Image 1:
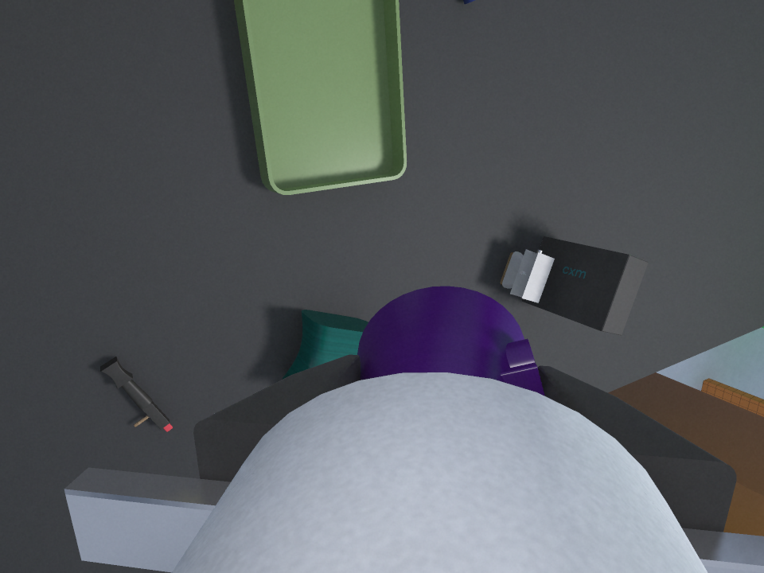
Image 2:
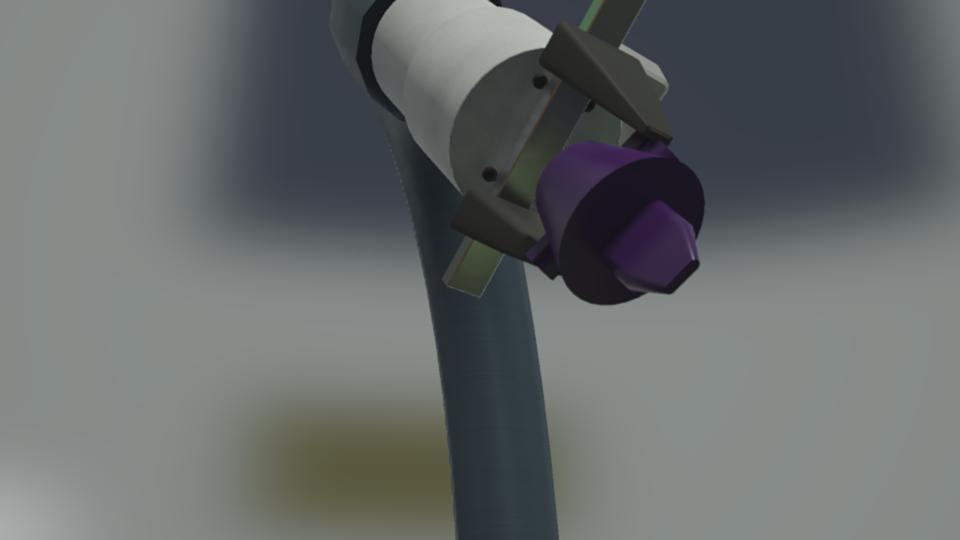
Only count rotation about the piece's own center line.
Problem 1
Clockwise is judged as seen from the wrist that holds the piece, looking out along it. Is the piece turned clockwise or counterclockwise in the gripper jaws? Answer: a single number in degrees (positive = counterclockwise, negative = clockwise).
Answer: 18.1
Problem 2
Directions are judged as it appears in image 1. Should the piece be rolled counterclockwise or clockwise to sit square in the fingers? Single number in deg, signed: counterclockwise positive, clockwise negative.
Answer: -18.1
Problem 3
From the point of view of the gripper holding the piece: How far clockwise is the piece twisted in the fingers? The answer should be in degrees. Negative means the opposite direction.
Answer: -18.1
